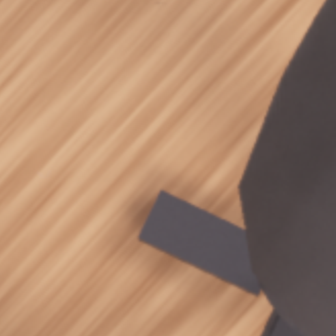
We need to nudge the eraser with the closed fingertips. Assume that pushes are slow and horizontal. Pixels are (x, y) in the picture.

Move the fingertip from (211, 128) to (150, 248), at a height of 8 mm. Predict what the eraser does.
It slides, and turns counterclockwise by about 40° (seen from above).
